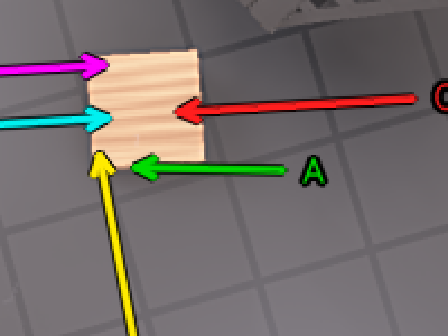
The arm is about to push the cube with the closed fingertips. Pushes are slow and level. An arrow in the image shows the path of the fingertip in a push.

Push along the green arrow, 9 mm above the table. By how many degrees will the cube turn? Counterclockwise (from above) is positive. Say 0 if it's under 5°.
-36
